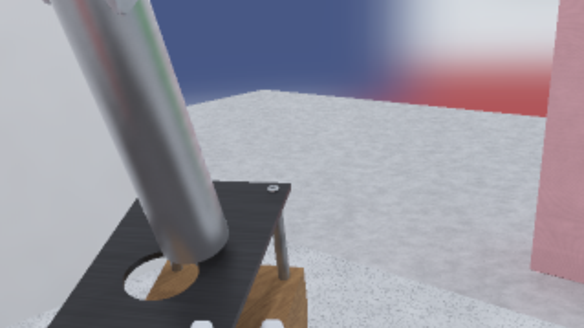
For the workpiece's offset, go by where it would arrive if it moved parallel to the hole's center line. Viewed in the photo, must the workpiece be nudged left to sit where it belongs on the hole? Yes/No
Yes

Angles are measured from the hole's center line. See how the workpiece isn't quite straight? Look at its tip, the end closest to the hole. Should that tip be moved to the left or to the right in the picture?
Left

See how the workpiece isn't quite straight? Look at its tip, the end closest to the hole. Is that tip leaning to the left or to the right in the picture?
Right

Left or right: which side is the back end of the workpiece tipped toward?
Left

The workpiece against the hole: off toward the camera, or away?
away

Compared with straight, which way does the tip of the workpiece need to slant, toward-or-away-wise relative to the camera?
Toward the camera

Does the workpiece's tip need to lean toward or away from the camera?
It needs to lean toward the camera.

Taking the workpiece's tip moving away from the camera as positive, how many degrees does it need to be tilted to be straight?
-5°
